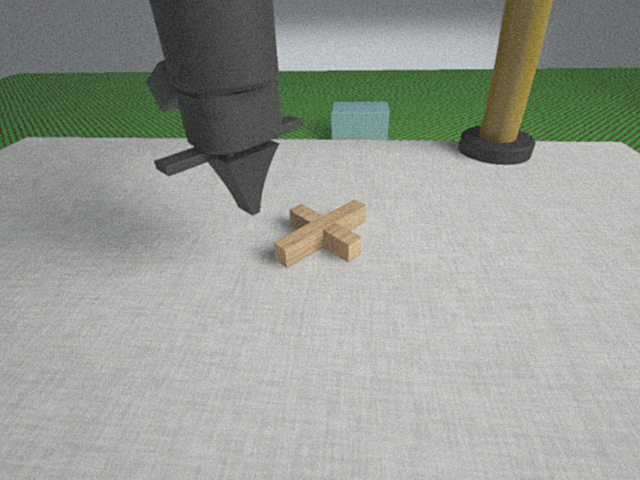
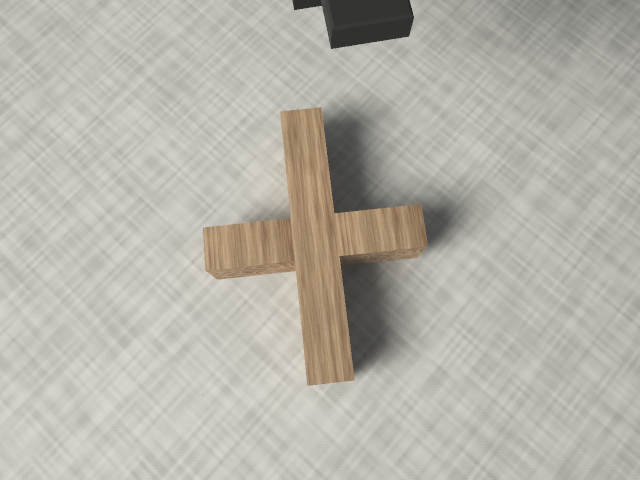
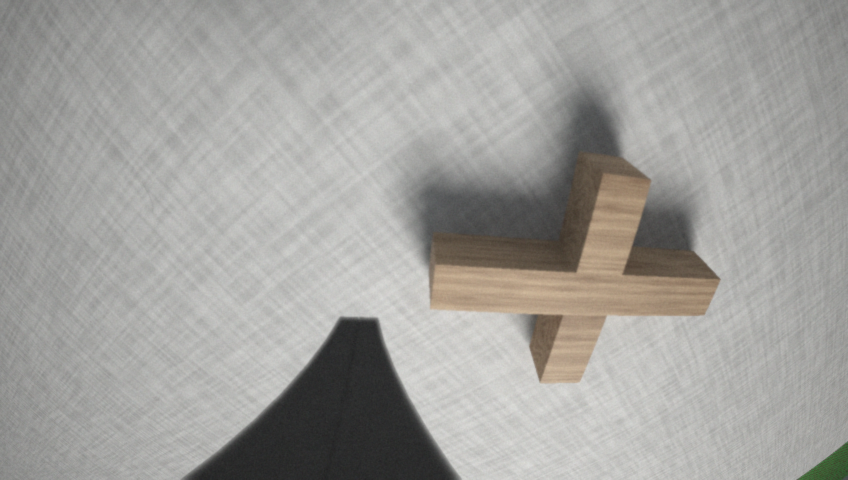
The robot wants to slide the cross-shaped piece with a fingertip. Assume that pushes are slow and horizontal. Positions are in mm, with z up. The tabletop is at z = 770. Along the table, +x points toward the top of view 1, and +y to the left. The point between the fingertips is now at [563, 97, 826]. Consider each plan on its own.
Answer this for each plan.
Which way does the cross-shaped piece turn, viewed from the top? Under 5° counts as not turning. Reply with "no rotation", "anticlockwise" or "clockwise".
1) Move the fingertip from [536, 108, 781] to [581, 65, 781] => no rotation
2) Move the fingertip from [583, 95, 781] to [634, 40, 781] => clockwise
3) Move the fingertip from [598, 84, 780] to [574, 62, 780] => anticlockwise
